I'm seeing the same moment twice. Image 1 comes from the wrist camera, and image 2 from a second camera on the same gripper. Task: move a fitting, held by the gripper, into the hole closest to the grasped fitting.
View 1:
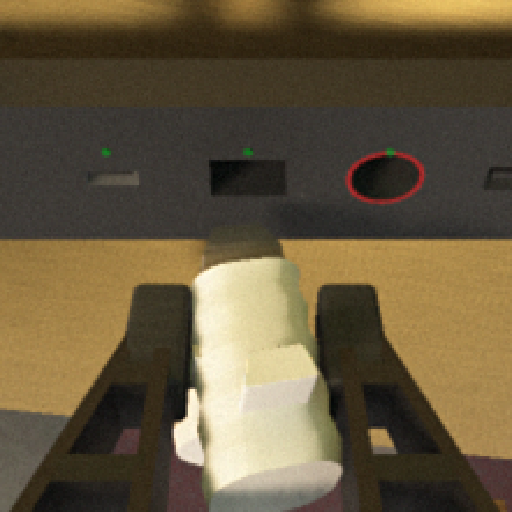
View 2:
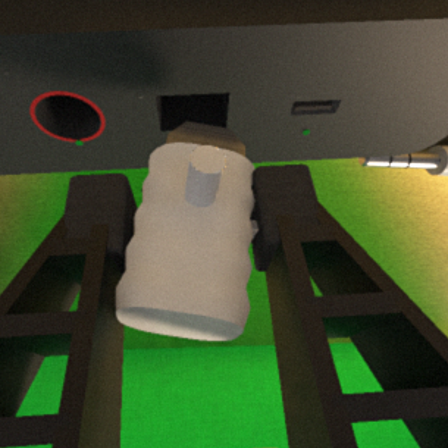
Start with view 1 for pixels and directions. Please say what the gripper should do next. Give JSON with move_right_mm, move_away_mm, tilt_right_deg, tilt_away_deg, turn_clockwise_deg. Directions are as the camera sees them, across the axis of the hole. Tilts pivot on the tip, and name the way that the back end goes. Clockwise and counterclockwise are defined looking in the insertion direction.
{"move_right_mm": 2.6, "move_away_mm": -4.1, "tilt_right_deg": -10, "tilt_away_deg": -1, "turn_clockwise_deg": -7}

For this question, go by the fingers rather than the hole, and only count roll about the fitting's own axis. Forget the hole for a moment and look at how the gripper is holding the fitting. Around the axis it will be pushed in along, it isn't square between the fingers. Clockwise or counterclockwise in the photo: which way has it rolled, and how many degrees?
clockwise, 7.1 degrees

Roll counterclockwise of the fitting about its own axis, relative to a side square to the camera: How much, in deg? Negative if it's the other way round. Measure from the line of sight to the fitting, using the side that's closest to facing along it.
-11.3

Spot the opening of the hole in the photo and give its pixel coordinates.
(248, 178)

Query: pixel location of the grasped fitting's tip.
(235, 234)

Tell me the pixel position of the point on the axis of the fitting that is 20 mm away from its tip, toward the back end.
(251, 335)

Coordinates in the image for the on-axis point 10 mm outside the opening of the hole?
(248, 217)

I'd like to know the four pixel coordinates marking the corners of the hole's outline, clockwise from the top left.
(208, 159), (288, 159), (286, 195), (210, 195)

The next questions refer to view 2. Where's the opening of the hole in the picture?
(193, 113)

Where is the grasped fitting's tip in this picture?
(207, 135)

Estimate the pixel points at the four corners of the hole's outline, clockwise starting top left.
(155, 95), (229, 92), (226, 128), (160, 131)

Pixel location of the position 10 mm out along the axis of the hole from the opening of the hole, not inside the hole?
(195, 143)

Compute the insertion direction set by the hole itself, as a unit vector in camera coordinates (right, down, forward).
[-0.06, -0.84, 0.54]

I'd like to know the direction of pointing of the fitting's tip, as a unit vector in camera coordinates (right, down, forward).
[0.12, -0.83, 0.55]

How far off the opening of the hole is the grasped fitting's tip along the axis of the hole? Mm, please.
11 mm

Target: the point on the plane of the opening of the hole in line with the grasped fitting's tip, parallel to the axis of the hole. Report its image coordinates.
(203, 100)

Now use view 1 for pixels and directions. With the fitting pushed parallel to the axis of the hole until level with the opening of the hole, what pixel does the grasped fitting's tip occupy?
(236, 189)
